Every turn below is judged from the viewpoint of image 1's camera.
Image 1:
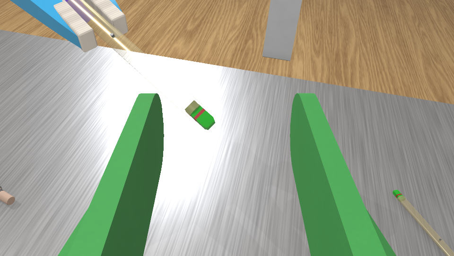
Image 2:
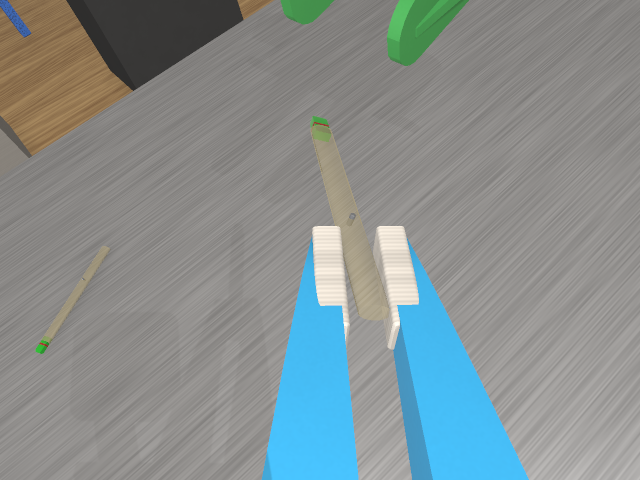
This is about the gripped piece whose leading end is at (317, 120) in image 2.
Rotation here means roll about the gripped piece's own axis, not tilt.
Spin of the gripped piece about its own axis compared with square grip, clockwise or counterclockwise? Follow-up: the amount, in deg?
17 deg counterclockwise
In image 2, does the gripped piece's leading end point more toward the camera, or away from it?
Away
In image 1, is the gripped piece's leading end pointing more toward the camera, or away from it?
Toward
